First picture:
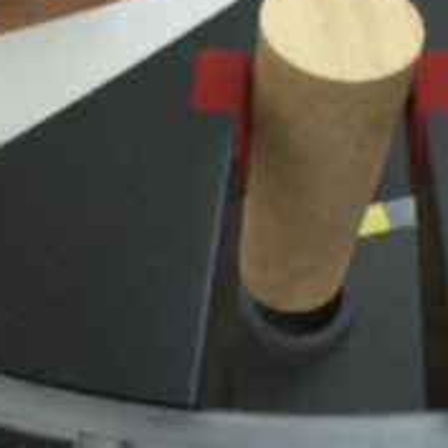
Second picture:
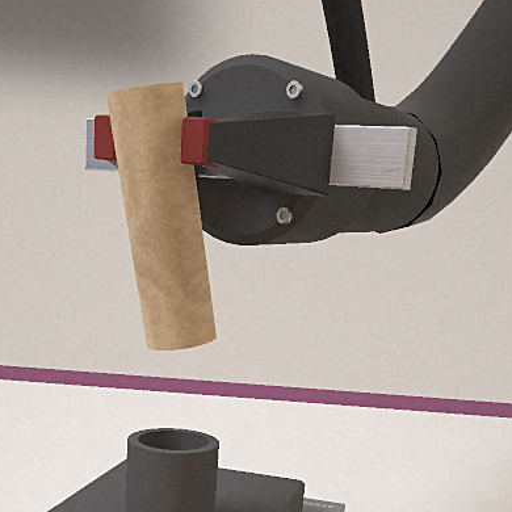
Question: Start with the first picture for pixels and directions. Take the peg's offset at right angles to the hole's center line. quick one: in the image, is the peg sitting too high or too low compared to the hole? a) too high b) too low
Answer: b
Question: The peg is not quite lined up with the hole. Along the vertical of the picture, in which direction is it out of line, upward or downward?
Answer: Downward
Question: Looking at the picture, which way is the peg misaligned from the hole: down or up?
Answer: Down
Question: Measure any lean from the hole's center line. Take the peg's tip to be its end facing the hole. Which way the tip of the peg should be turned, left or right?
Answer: It should be turned to the right.
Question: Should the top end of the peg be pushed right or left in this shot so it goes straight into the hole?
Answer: Left.
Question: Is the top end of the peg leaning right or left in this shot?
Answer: Right.
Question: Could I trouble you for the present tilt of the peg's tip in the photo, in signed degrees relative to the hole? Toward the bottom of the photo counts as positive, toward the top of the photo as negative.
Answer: +9°
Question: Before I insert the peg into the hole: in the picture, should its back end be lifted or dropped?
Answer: Dropped
